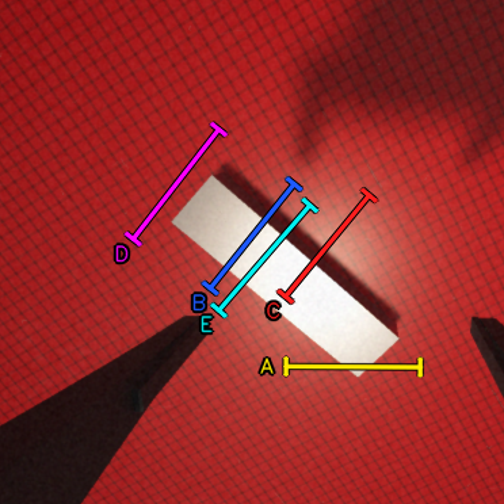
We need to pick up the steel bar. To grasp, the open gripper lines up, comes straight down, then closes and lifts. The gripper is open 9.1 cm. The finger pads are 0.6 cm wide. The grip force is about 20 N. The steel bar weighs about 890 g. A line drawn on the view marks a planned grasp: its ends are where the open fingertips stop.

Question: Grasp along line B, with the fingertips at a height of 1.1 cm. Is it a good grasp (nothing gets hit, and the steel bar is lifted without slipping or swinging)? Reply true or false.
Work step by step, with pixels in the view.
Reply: Open fingertips: [210, 288] and [294, 184]
Way in: clear.
The fingers overlap it by 0.8 cm from their tips.
Width at the pads: 3.9 cm
Once gripped, the pads press on it about 5° from head-on.
Weight: about 890 g
Center of mass: [292, 277], 3.7 cm horizontally from the middle of where it's gripped
That's more twist than the pads can resist.
Answer: false
